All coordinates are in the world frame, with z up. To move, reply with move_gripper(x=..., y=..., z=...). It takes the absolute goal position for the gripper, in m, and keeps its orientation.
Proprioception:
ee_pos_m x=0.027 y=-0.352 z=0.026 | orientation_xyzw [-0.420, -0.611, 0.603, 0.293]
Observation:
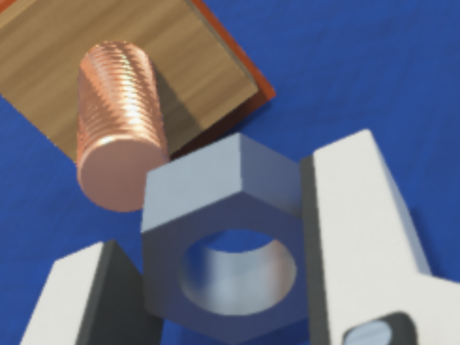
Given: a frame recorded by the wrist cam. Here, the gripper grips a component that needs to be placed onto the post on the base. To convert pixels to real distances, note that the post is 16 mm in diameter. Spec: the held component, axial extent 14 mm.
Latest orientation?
[-0.420, -0.611, 0.603, 0.293]
